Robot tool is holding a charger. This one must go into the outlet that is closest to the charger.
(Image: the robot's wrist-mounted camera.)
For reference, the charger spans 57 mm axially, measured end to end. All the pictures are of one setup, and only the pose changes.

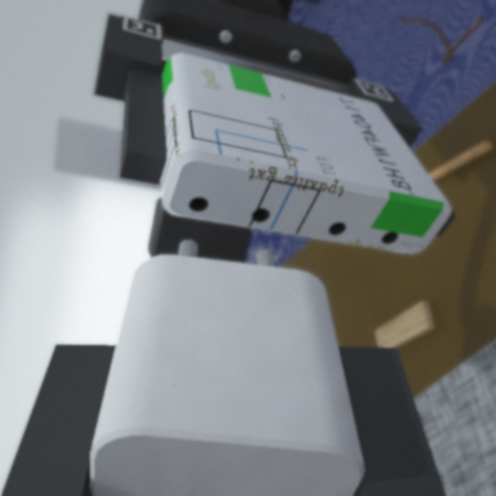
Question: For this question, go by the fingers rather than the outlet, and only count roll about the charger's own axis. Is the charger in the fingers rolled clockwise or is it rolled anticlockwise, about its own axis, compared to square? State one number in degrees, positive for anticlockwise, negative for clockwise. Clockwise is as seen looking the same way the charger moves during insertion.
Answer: -8
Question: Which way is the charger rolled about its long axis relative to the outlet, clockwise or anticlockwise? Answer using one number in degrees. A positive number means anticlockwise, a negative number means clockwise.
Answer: 10
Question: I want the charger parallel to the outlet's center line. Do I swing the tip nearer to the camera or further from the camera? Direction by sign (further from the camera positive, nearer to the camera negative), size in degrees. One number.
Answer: -7
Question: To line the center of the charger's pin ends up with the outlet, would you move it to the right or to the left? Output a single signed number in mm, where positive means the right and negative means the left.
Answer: 2.8
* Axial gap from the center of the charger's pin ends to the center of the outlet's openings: 21.8 mm

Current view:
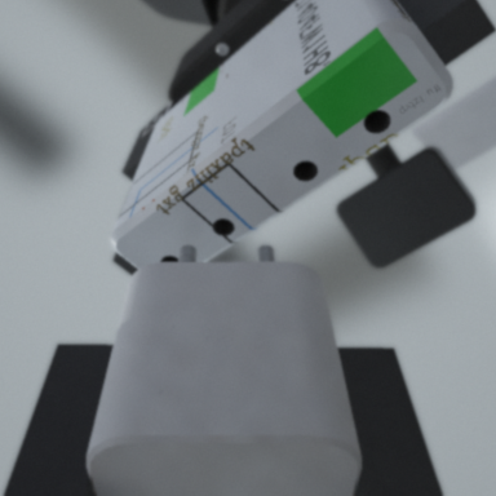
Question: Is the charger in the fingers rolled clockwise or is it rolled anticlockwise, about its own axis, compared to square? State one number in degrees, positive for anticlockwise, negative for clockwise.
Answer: 1
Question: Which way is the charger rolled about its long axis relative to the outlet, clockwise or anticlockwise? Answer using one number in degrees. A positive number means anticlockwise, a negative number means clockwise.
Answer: -42
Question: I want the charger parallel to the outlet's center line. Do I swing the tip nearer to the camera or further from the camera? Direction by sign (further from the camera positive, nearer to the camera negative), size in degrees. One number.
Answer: -2
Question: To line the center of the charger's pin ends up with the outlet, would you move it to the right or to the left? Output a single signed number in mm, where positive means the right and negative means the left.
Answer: -7.7
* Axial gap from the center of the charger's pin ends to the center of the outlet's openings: 3.6 mm

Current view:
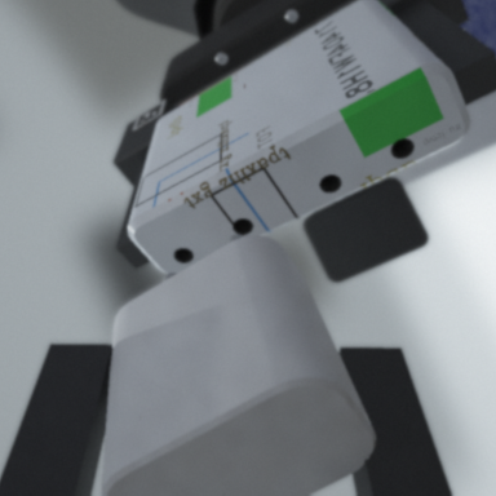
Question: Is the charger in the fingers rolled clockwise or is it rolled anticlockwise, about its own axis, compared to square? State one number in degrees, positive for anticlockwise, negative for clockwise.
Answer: 31
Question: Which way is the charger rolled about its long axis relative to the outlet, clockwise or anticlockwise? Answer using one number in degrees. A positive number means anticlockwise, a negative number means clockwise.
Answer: -1
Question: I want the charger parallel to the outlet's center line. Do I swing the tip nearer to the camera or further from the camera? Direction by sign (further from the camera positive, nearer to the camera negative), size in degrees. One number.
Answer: -6
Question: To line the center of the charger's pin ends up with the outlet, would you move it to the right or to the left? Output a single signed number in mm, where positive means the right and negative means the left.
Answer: 2.1
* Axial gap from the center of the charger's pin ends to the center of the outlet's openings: 10.8 mm

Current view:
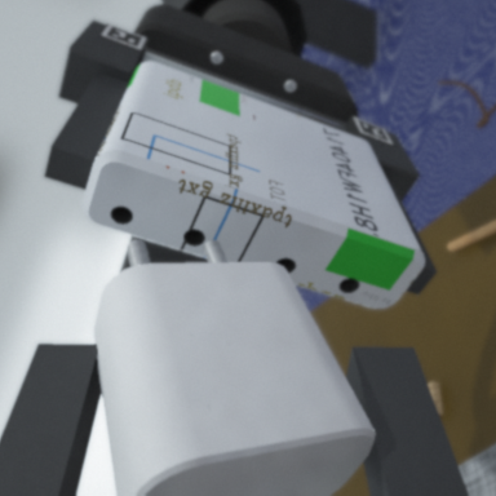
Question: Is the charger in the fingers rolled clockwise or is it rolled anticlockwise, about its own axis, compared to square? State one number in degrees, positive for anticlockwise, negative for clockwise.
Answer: -17
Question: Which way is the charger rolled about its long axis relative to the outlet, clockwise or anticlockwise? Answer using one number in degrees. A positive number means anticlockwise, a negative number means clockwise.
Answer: 5
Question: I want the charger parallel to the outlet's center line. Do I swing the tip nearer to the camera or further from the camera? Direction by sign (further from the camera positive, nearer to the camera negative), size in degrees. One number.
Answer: 3
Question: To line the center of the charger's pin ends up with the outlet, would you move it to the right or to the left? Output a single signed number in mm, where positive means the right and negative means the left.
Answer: -4.6
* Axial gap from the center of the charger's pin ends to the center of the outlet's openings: 6.9 mm
